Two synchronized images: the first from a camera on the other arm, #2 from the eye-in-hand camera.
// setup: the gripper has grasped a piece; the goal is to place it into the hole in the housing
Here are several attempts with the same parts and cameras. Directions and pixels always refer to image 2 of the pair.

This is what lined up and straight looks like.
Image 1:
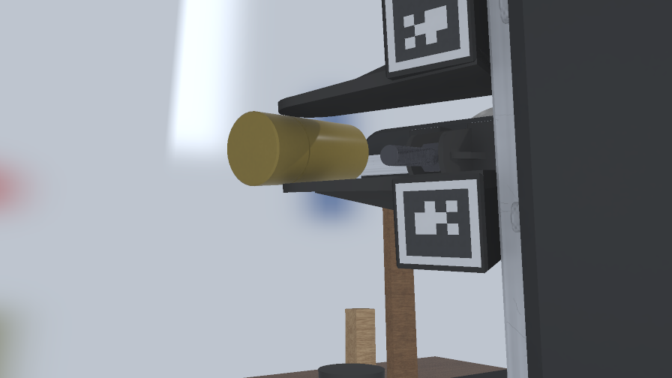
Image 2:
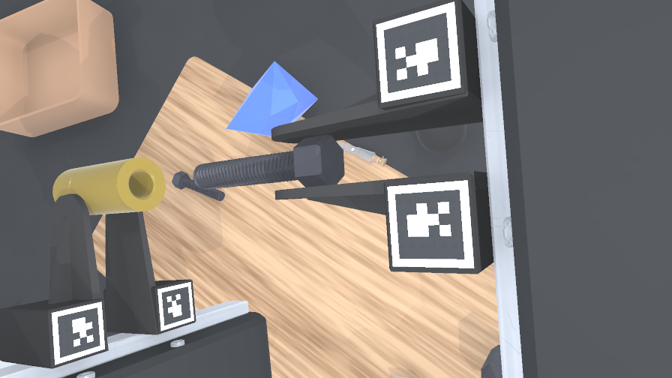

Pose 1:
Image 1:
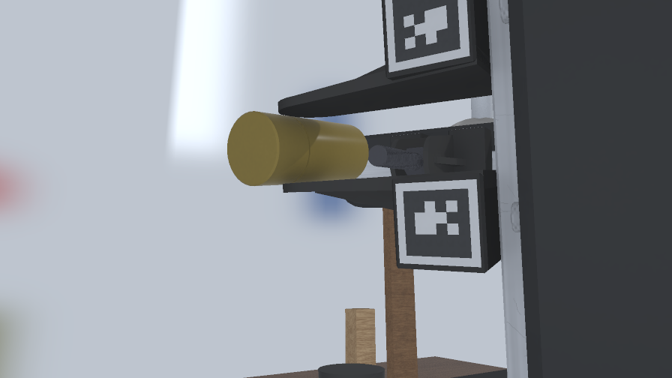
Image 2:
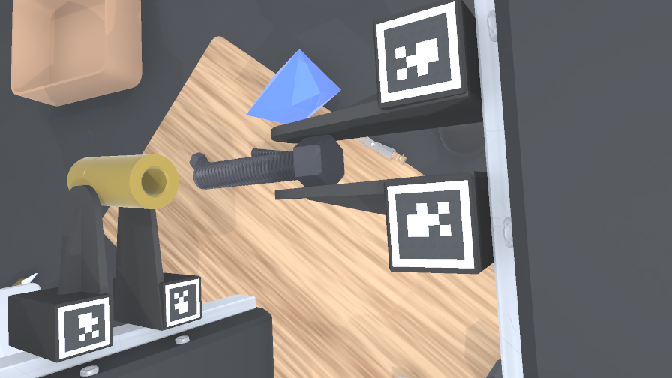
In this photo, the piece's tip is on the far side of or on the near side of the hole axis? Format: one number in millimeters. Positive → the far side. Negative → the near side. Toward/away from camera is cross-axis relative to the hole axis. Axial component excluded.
0.1
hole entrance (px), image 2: [155, 181]
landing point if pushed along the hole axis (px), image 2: [155, 176]
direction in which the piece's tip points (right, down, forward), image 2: [-0.85, 0.07, 0.52]

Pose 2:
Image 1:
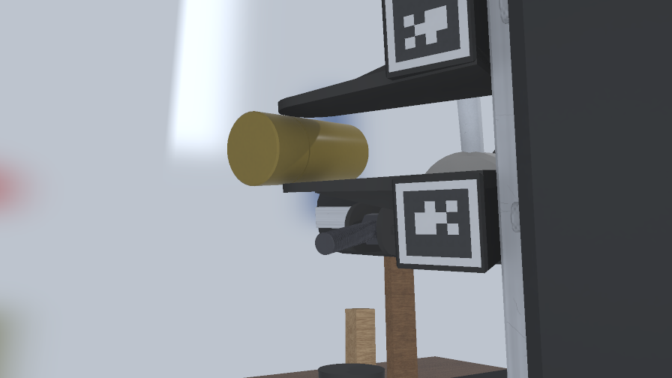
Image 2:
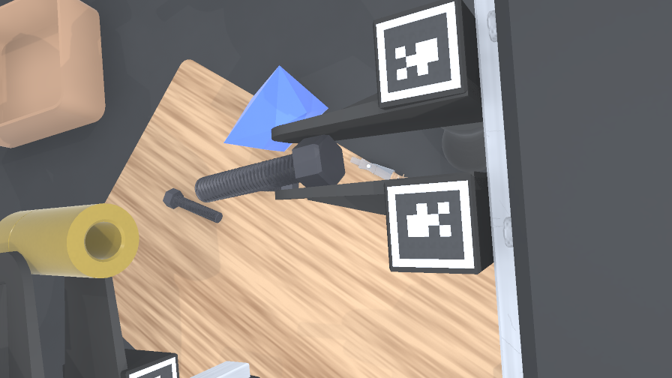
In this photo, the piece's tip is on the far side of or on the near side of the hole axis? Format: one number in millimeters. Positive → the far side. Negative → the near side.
29.9
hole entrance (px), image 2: [105, 240]
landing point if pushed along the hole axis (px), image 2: [198, 190]
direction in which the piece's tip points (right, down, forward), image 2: [-0.84, 0.16, 0.52]

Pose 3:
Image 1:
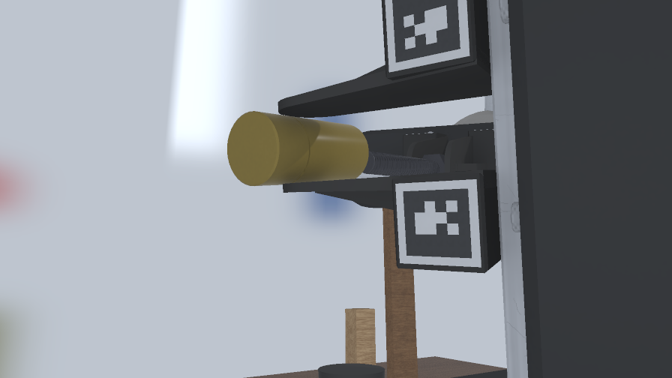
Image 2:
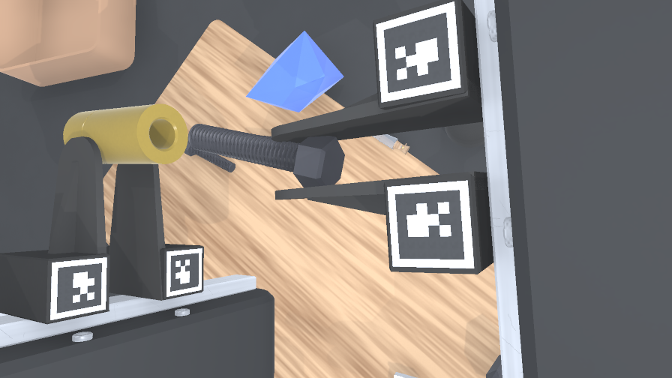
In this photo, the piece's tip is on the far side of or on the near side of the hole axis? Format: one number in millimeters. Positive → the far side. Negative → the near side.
2.6
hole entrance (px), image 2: [163, 134]
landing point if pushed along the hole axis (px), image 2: [171, 137]
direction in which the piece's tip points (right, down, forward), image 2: [-0.87, -0.21, 0.44]

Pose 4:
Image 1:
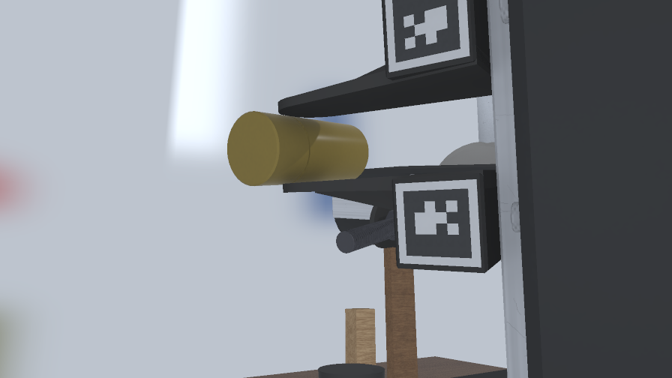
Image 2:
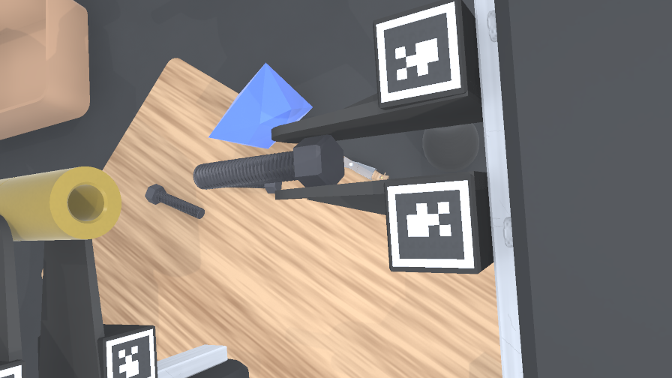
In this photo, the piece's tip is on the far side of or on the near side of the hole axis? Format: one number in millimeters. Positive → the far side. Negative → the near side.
30.8
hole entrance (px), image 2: [88, 202]
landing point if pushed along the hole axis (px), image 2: [182, 179]
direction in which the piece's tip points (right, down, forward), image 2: [-0.85, 0.07, 0.52]
